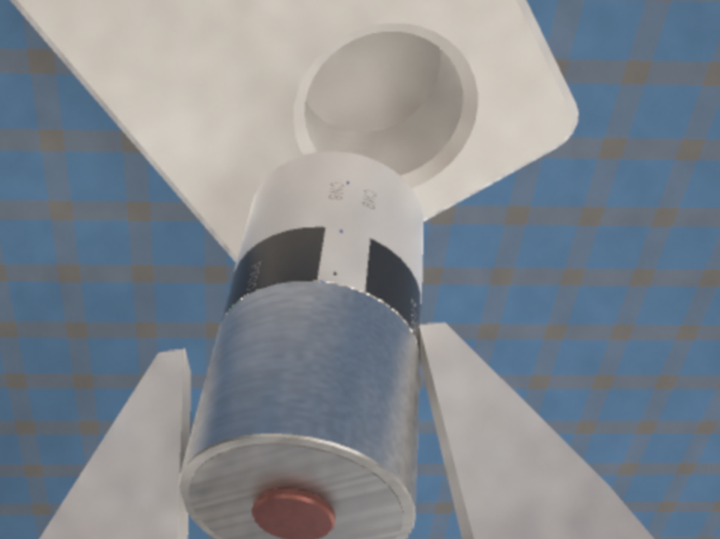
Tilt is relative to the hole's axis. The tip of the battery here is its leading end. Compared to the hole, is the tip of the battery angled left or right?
Right.
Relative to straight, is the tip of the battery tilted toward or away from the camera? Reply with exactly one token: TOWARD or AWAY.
TOWARD
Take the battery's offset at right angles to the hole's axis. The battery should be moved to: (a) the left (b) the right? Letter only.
b
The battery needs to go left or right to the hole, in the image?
Right
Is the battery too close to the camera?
No.
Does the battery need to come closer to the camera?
Yes.
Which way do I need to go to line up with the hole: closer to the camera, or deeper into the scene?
Closer to the camera.
